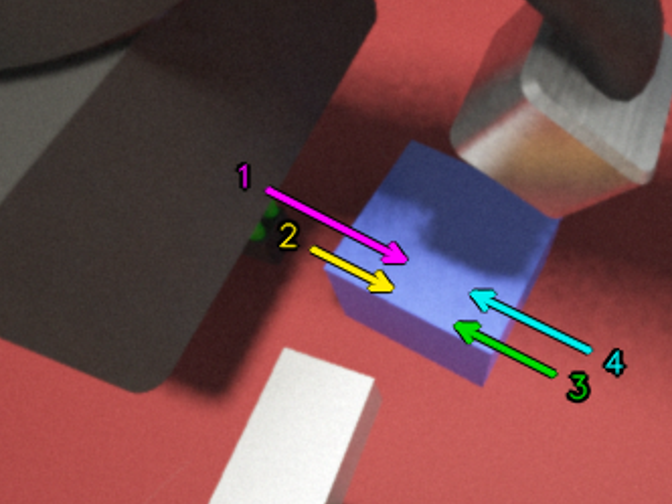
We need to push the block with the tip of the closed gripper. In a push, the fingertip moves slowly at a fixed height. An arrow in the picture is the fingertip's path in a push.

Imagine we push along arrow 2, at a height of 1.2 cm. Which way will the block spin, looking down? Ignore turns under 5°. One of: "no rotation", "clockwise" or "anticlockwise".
anticlockwise
